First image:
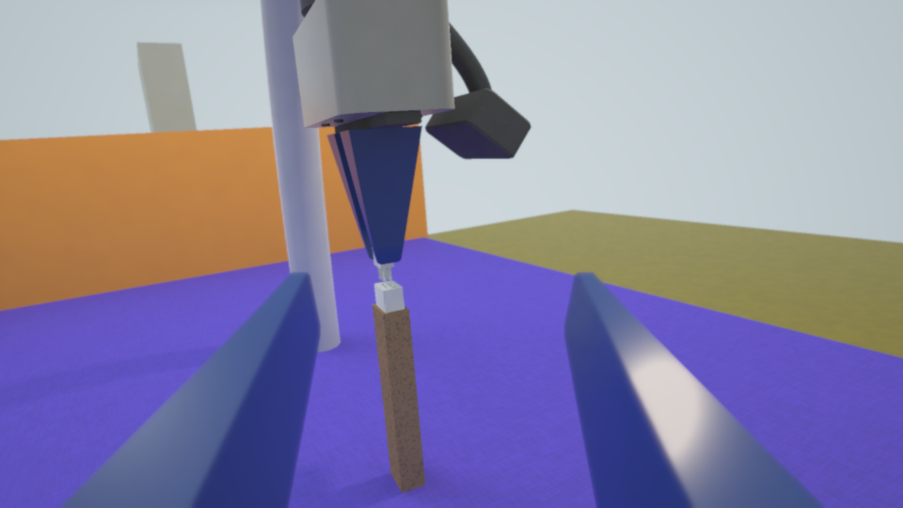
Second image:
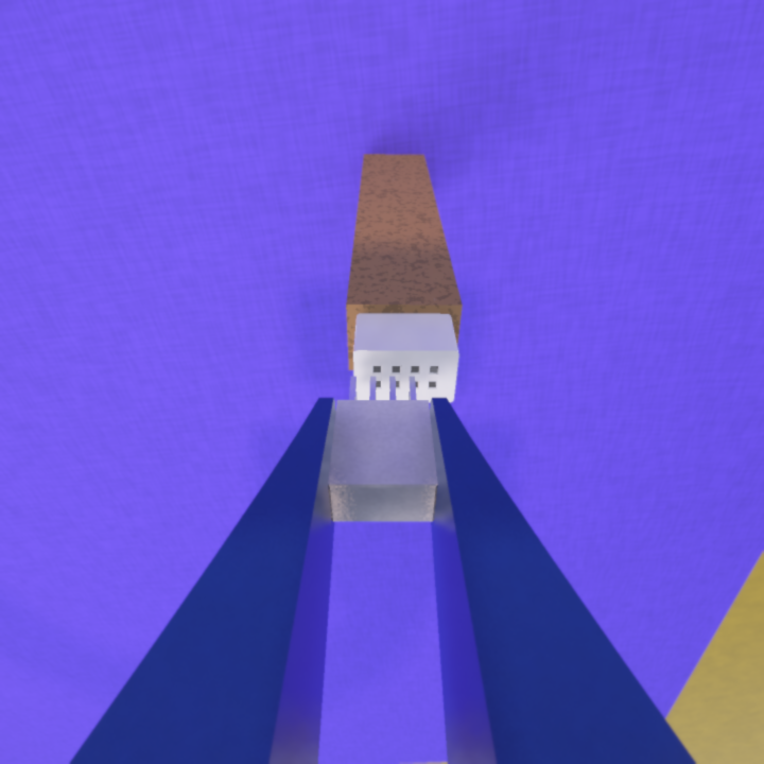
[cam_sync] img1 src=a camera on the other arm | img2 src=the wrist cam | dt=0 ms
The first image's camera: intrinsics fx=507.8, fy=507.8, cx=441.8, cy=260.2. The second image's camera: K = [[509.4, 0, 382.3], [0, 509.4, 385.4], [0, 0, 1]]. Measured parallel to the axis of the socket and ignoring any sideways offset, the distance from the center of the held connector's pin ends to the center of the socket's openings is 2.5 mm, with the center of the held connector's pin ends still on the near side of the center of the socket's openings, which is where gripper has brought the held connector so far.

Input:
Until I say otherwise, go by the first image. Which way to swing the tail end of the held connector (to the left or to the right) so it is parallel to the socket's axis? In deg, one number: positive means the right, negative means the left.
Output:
0
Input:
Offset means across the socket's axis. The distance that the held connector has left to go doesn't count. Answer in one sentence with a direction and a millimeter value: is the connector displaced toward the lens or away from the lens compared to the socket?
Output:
It is displaced 4.0 mm away from the lens.
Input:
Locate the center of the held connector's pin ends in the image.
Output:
[385, 279]
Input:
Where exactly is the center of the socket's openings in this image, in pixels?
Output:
[388, 285]
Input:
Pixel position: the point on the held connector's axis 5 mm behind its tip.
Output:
[384, 271]
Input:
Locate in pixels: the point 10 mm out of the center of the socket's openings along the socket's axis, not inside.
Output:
[386, 269]
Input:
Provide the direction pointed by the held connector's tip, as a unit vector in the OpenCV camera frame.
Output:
[0.07, 0.97, 0.22]
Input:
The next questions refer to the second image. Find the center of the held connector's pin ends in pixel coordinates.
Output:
[382, 386]
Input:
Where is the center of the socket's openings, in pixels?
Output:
[405, 377]
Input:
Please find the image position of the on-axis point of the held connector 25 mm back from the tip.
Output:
[382, 492]
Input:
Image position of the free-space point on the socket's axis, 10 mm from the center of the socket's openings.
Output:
[407, 412]
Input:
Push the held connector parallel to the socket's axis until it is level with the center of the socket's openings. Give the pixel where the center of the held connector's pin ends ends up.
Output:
[382, 377]
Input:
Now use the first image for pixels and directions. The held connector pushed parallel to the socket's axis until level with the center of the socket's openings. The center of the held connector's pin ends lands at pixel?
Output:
[385, 284]
